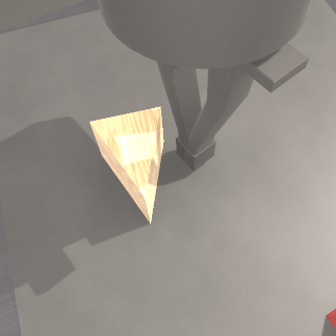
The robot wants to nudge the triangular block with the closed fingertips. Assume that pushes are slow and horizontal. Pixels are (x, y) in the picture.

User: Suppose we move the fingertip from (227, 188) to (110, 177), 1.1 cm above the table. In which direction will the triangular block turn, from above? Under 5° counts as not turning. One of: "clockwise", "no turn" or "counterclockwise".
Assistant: clockwise
